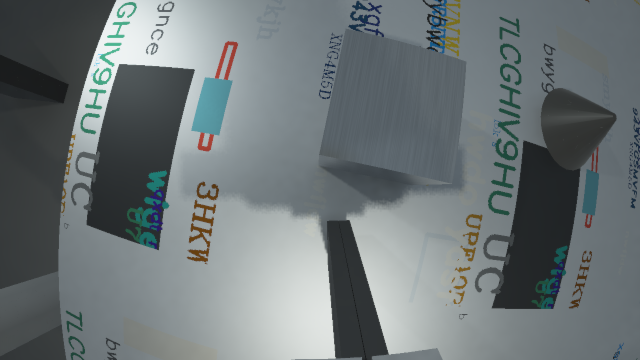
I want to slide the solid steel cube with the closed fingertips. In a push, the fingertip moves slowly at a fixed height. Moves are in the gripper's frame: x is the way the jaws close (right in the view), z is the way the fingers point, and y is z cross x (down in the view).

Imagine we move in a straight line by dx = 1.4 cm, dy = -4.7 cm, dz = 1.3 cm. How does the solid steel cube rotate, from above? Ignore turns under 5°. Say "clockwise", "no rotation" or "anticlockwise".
clockwise

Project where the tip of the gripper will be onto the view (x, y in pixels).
(363, 139)

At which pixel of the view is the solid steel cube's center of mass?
(385, 117)

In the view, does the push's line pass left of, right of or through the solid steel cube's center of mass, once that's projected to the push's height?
Left of it

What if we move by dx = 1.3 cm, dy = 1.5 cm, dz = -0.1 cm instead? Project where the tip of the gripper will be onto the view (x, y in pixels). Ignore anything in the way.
(364, 266)

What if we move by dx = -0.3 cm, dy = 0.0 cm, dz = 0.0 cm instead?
(332, 241)

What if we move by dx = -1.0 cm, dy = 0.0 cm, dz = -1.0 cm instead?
(318, 251)

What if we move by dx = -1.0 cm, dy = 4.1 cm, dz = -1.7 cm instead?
(319, 328)
